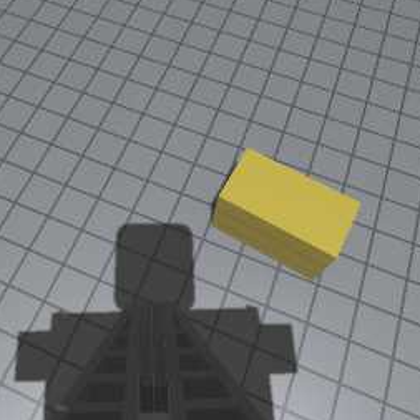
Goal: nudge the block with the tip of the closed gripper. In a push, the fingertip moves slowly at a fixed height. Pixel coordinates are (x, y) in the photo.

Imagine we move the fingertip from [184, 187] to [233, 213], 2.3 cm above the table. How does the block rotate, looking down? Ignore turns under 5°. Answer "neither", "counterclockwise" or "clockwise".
counterclockwise
